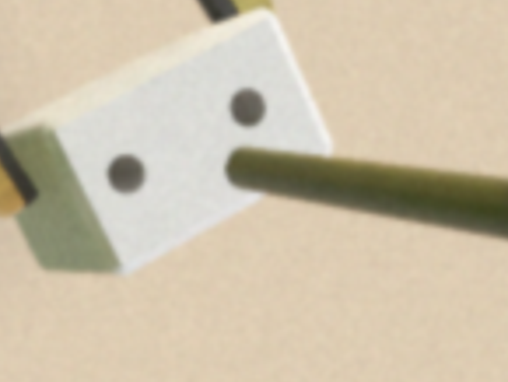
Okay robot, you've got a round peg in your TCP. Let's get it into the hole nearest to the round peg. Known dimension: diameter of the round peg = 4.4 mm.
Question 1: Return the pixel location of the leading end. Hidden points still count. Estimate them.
[244, 168]
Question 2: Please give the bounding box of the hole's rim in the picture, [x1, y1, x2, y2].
[107, 153, 145, 194]
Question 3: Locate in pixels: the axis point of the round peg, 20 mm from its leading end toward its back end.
[343, 183]
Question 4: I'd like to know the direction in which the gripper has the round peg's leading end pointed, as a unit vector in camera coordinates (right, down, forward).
[-0.37, -0.19, 0.91]
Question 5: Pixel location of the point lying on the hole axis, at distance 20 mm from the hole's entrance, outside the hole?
[193, 164]
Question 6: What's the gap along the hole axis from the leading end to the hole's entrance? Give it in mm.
25 mm
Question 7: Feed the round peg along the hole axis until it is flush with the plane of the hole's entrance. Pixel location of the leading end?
[153, 179]
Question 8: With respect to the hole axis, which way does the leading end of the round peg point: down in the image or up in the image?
up
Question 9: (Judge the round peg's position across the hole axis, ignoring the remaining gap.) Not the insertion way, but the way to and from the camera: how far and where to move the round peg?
3 mm closer to the camera
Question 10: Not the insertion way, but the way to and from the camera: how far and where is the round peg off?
3 mm too far from the camera
